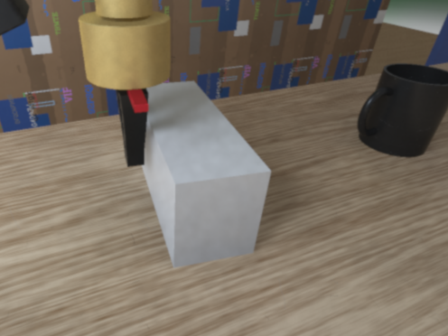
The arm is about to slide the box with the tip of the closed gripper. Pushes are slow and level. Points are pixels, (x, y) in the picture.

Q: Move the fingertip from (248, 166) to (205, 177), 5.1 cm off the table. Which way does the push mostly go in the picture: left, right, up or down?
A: left

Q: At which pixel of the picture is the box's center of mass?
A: (185, 158)

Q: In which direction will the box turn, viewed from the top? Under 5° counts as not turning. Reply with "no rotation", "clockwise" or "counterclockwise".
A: clockwise
